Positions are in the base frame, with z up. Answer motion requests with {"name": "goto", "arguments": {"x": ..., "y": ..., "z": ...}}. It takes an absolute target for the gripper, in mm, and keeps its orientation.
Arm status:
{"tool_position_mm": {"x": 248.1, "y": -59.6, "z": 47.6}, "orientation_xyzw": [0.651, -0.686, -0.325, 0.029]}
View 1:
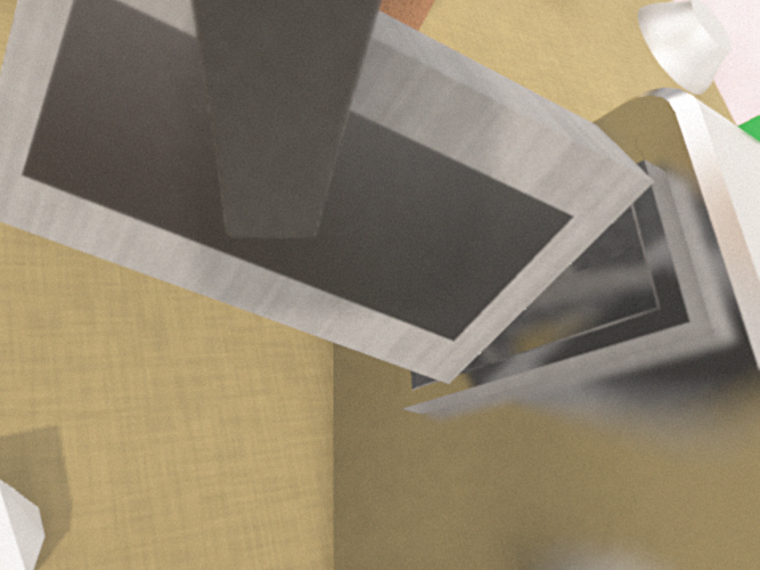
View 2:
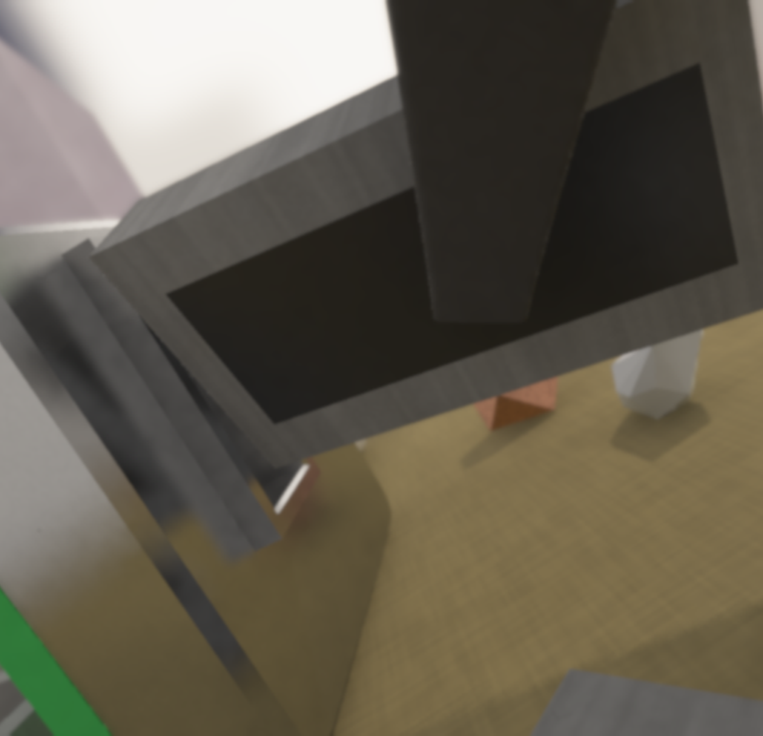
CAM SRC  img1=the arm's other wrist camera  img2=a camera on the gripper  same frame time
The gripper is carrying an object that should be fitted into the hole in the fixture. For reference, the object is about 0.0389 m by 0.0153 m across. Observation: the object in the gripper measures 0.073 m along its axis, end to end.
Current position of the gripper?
{"x": 248.1, "y": -59.6, "z": 47.6}
